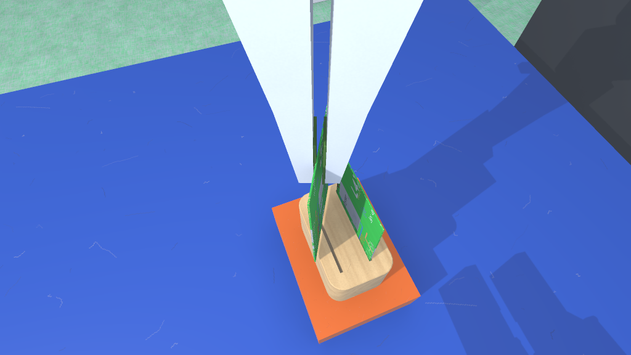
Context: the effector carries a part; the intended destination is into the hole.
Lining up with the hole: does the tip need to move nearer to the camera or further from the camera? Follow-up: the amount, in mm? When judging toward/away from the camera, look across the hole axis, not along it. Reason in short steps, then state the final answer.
Tip at x=321, y=222, hole at x=325, y=233
Gap along the axis ≈ 2.1 mm
Pushed straight in, it lands at x=321, y=223
Its miss has a component of 10.1 px further from the camera
Scale that way ≈ 1.4 px/mm
Offset = 10.1 / 1.4 = 7.2 mm
Answer: Nearer, 7.2 mm
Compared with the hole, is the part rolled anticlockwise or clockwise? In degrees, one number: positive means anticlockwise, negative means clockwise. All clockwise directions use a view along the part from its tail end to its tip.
-31
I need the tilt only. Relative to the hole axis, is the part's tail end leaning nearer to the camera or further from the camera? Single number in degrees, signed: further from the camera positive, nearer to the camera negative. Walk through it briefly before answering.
Tip at x=321, y=222
50 mm back along its center line: x=320, y=187
If it were straight, that would be at x=321, y=186
The difference has a component of 1.3 px nearer to the camera
At about 1.62 px/mm, that's 1.3 / 1.62 = 0.8 mm
Its tail end leans asin(0.8 / 50) = 1° that way, so its tip points further from the camera
Answer: -1
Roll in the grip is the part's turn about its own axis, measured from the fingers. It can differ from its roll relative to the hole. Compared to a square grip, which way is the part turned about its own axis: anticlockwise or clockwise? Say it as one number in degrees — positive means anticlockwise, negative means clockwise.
-8
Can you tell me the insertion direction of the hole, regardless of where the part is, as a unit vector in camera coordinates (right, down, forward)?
[0.01, 0.51, 0.86]
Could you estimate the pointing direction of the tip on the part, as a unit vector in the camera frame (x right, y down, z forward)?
[0.03, 0.49, 0.87]
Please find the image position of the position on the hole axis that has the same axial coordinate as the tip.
x=325, y=232
